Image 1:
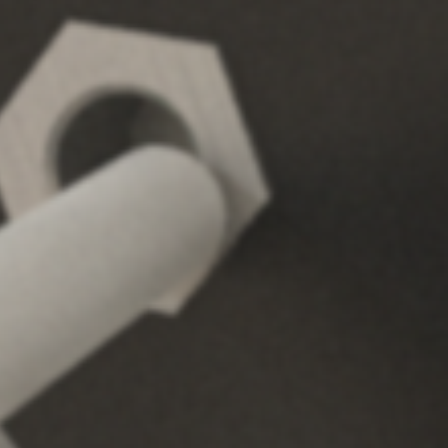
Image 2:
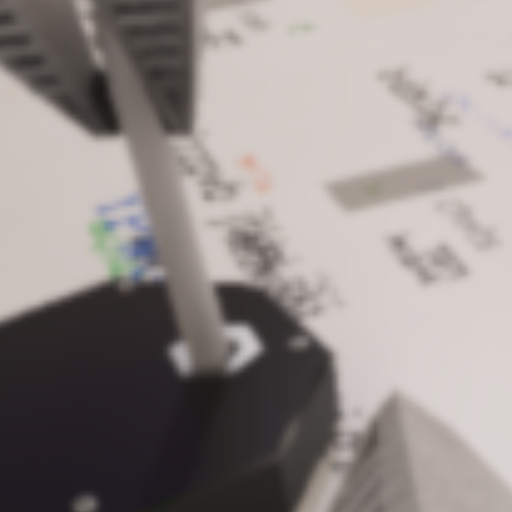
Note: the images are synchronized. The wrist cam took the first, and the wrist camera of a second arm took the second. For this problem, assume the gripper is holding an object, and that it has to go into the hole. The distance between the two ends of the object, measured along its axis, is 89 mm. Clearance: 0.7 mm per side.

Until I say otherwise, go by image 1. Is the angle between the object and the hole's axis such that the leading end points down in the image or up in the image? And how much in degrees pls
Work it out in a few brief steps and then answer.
Leading end at (160, 213)
20 mm back along its center line: (61, 279)
If it were straight, that would be at (55, 249)
The difference has a component of 31.1 px down in the image
At about 15.35 px/mm, that's 31.1 / 15.35 = 2.0 mm
Its rear end leans asin(2.0 / 20) = 6° that way, so its leading end points up in the image
=> Up, 6 deg
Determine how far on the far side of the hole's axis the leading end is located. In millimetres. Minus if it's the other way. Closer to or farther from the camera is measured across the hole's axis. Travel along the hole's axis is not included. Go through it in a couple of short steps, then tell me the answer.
Image 1: leading end at (160, 213), hole at (121, 168)
Image 2: leading end at (209, 354), hole at (215, 349)
Let g be the gap along the axis, d the offset away from image 1's camera, and s the offset downward in image 1
s ≈ 4.0 mm
In image 1 it looks -1.9 mm out along the axis: 0.37 g + 0.93 d - 0.03 s = -1.9
In image 2 it looks -0.9 mm out along the axis: 0.85 g + 0.41 d - 0.32 s = -0.9
Solving: g = 1.7 mm, d = -2.6 mm
=> -2.6
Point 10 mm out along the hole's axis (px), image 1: (69, 182)
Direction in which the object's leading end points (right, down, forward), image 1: [0.40, -0.30, 0.87]
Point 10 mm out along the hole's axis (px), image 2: (209, 313)
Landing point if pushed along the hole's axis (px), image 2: (211, 360)
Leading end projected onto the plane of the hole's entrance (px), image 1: (168, 210)
